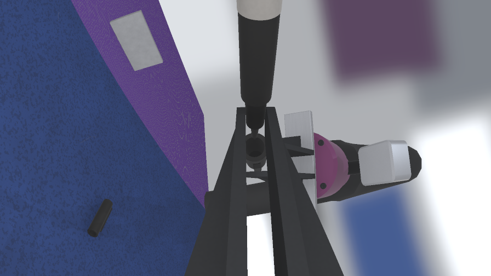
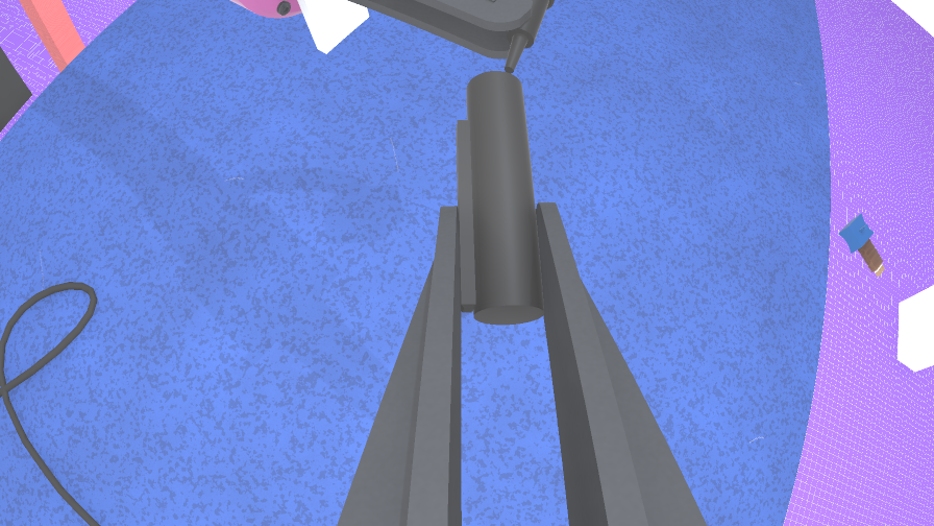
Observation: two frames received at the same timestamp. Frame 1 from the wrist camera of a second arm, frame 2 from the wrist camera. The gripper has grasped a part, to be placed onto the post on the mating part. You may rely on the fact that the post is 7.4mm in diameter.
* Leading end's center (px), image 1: (254, 146)
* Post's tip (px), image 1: (254, 136)
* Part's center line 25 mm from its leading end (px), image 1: (255, 154)
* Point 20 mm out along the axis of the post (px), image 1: (253, 157)
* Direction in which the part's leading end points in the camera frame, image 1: [-0.05, -0.18, -0.98]
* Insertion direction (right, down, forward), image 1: [-0.01, -0.49, -0.87]
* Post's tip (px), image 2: (509, 70)
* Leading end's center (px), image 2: (494, 88)
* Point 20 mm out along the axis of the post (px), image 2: (483, 140)
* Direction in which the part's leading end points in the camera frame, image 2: [-0.03, -0.93, 0.38]
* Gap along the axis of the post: 6 mm
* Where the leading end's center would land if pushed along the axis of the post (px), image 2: (501, 68)
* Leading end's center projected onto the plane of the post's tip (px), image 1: (254, 139)
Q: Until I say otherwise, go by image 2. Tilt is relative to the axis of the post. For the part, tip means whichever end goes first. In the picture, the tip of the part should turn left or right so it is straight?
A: right
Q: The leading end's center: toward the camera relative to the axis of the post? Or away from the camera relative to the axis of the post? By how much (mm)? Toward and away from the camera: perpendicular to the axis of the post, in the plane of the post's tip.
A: 0 mm
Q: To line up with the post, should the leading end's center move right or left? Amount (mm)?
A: 2 mm right
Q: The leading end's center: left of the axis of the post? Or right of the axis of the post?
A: Left
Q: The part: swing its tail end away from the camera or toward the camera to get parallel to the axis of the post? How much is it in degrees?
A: 6.9° away
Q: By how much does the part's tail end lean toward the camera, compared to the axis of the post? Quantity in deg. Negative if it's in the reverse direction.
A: 6.9
